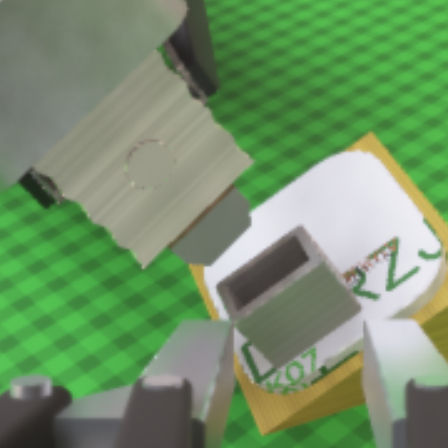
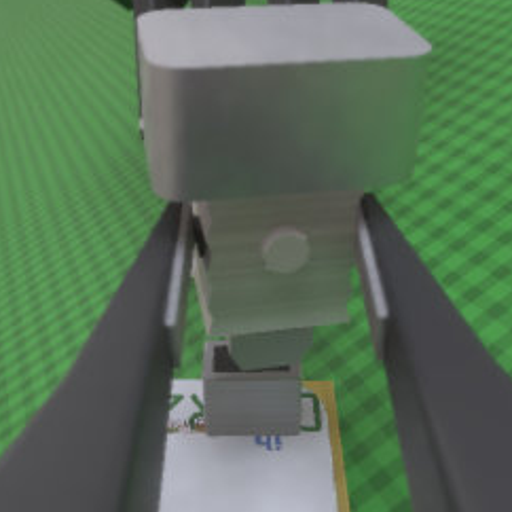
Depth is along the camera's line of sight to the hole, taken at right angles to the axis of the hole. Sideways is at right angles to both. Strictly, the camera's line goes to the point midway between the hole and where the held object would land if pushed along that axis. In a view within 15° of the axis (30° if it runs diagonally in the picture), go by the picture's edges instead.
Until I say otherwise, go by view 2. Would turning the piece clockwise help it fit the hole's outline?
Yes.
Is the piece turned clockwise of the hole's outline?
No.
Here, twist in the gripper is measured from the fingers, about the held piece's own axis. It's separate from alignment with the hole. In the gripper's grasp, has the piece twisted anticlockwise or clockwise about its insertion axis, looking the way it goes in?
Anticlockwise
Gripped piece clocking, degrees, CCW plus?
+11.1°
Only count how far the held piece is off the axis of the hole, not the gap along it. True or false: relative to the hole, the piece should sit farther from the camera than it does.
True
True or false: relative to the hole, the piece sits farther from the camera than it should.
False
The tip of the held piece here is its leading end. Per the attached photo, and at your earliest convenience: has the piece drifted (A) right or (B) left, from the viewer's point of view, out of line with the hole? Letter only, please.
A
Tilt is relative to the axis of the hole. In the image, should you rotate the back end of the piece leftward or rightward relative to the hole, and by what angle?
Leftward, 2.0°
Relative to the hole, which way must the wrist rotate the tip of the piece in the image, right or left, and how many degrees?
Right, 2.0 degrees
